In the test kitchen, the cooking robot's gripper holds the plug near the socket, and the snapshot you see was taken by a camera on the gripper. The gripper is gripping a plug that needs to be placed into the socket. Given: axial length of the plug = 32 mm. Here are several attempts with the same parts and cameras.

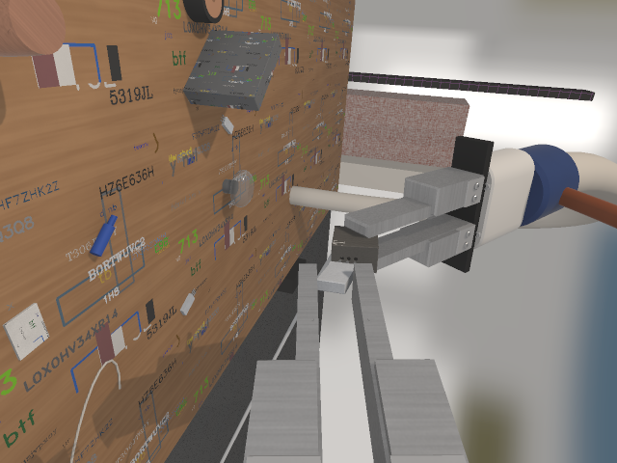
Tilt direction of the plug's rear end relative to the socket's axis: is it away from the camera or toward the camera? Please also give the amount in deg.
toward, 11°
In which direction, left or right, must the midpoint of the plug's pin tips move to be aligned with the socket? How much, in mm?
right, 0.5 mm
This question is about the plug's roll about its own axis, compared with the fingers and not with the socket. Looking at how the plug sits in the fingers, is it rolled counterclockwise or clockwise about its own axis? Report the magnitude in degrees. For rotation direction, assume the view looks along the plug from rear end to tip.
clockwise, 3°
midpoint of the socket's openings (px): (348, 258)
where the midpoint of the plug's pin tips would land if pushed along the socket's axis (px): (348, 246)
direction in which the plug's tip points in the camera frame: [0.29, -0.22, 0.93]
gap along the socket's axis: 16.6 mm

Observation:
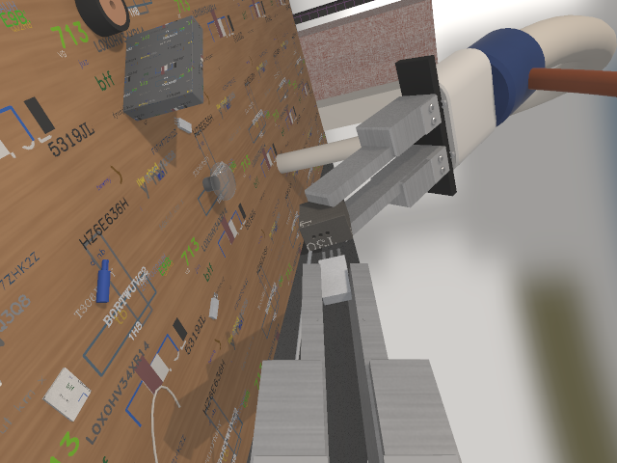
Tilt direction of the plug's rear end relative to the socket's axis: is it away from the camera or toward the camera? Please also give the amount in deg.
toward, 1°
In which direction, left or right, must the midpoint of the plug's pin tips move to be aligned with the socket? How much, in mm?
left, 4.4 mm
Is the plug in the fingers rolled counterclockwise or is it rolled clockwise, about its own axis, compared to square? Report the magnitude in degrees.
counterclockwise, 14°
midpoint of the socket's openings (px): (320, 235)
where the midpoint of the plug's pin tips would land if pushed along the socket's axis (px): (329, 233)
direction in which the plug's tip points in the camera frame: [-0.03, -0.52, 0.85]
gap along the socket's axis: 15.3 mm

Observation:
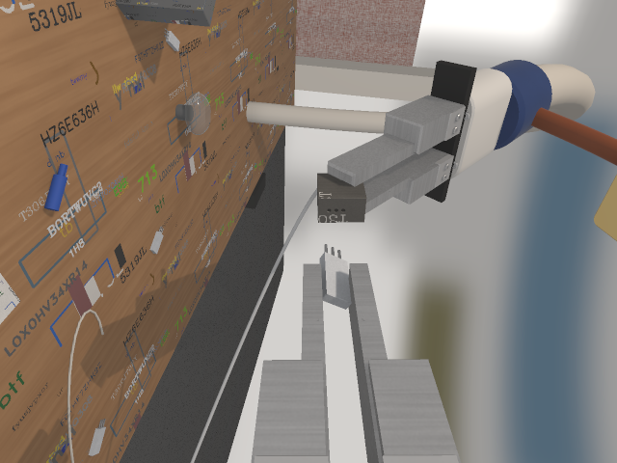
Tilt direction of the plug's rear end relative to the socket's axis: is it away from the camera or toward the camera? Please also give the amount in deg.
0°
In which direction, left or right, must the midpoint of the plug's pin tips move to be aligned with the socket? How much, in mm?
right, 3.3 mm
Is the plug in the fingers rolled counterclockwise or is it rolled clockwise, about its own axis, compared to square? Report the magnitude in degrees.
clockwise, 30°
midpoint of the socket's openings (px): (336, 210)
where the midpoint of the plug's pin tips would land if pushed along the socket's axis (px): (330, 217)
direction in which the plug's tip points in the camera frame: [0.00, -0.61, 0.79]
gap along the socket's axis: 23.5 mm

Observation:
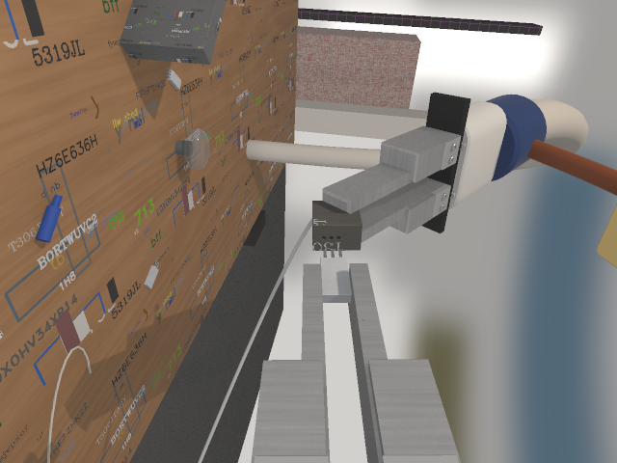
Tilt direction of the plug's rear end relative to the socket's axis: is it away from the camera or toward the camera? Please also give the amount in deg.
0°
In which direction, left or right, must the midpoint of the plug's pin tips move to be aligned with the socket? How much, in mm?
0.0 mm
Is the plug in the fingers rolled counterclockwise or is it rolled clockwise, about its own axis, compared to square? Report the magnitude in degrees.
0°
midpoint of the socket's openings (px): (331, 238)
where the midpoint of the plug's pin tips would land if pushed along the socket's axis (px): (331, 238)
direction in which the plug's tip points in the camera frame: [0.00, -0.53, 0.85]
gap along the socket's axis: 10.6 mm

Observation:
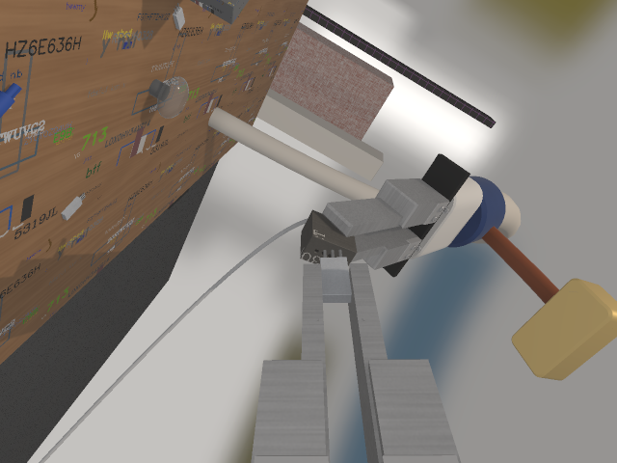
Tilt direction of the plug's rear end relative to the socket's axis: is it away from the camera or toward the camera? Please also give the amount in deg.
0°
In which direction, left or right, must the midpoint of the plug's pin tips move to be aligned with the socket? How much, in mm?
left, 4.3 mm
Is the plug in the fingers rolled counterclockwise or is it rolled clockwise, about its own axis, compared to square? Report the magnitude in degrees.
0°
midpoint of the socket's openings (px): (323, 253)
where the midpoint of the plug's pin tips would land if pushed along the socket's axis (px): (331, 242)
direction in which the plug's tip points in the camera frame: [0.00, -0.53, 0.85]
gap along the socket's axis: 6.9 mm

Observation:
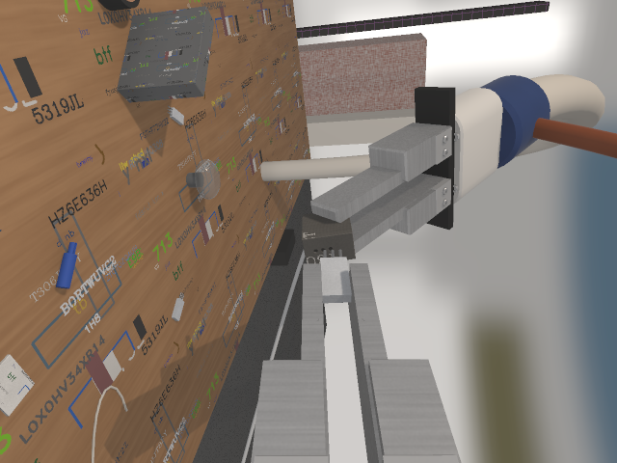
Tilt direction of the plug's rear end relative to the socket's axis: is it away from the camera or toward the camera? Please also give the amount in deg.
away, 2°
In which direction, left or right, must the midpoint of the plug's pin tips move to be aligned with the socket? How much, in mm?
left, 4.2 mm
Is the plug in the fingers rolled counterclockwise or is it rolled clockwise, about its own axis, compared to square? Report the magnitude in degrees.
counterclockwise, 2°
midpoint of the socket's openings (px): (323, 250)
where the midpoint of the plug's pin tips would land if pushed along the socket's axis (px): (332, 246)
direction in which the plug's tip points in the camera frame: [0.00, -0.53, 0.85]
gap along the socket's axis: 3.8 mm

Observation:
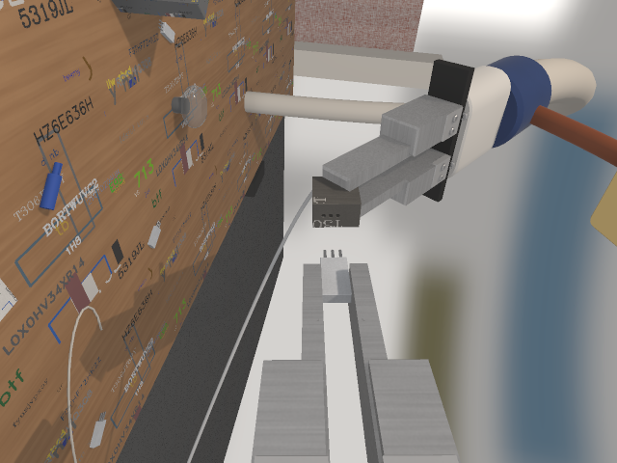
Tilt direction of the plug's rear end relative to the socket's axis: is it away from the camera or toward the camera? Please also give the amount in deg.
toward, 7°
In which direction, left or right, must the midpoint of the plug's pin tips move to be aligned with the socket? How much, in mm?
right, 0.4 mm
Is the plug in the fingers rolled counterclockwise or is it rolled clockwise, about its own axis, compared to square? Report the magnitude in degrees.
0°
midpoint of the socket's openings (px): (330, 215)
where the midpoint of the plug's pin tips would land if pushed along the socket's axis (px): (330, 221)
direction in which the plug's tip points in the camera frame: [0.00, -0.53, 0.85]
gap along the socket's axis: 21.3 mm

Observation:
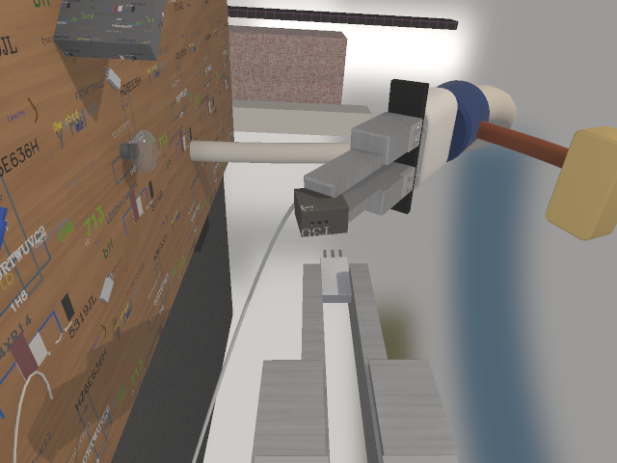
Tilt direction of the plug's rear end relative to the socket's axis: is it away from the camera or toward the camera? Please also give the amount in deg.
toward, 3°
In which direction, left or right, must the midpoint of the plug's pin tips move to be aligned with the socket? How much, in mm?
left, 1.0 mm
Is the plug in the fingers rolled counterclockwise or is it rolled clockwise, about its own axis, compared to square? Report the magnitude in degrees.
0°
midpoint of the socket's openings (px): (319, 222)
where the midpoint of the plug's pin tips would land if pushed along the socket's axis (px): (324, 230)
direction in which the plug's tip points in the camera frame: [0.00, -0.53, 0.85]
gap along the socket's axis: 17.8 mm
